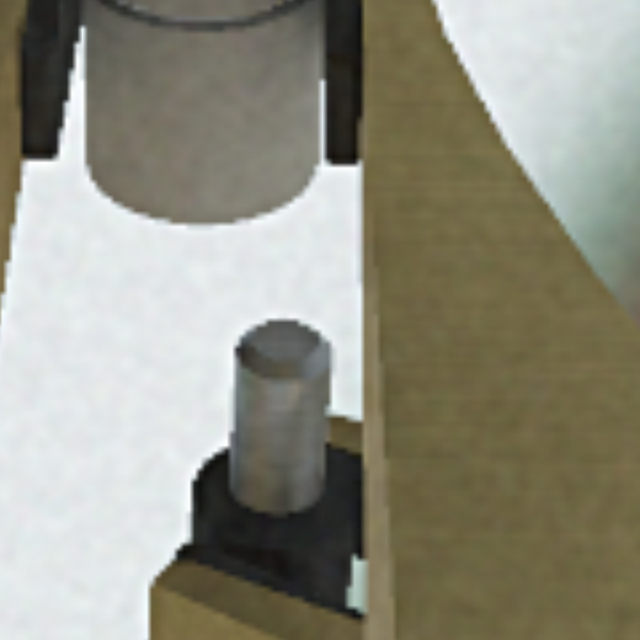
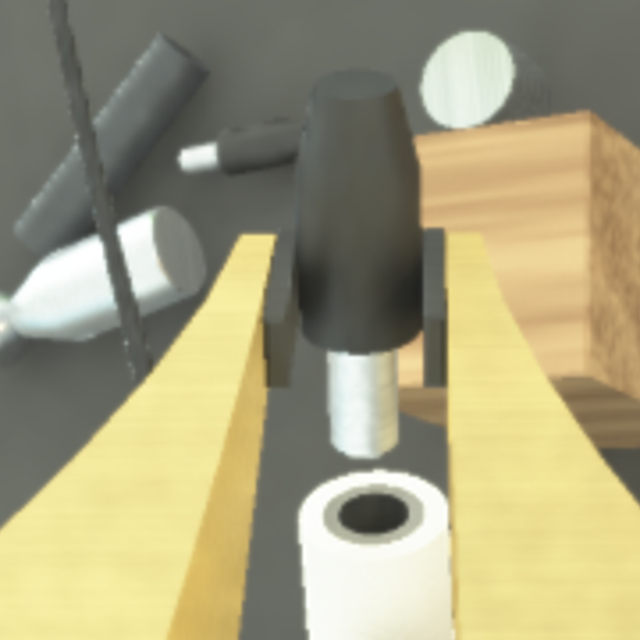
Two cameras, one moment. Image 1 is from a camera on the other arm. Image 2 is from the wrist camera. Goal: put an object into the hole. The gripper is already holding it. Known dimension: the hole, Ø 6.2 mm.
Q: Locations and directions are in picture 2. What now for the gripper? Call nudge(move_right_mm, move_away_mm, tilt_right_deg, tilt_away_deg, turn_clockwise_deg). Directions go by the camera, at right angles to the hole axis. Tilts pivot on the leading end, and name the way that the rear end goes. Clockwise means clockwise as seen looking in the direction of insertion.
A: nudge(0.4, 5.3, -2, -1, 0)

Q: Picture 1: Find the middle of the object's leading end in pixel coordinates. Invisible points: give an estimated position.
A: [285, 339]

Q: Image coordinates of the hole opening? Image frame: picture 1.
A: [202, 157]

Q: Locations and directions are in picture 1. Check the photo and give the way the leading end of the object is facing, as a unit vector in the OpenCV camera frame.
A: [0.05, -0.88, -0.47]

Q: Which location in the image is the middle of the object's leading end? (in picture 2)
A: [365, 446]

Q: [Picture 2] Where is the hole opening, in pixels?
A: [373, 514]

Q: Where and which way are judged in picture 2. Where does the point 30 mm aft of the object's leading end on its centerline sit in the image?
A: [355, 97]

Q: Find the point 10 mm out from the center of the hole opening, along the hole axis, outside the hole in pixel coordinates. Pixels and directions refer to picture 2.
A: [367, 414]

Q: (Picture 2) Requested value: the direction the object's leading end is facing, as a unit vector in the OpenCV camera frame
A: [0.02, 0.92, 0.40]

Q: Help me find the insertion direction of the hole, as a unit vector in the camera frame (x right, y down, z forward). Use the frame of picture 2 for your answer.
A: [0.05, 0.91, 0.42]

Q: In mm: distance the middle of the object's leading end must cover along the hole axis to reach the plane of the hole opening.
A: 10.4 mm

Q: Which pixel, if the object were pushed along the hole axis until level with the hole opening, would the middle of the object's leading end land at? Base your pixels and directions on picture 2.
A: [371, 552]

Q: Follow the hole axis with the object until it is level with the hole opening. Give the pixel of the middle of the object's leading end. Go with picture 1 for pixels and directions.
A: [288, 185]

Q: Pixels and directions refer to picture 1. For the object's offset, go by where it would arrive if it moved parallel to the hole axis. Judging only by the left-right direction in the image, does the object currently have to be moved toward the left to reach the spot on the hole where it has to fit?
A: Yes

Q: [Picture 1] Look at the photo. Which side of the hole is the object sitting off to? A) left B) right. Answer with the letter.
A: B
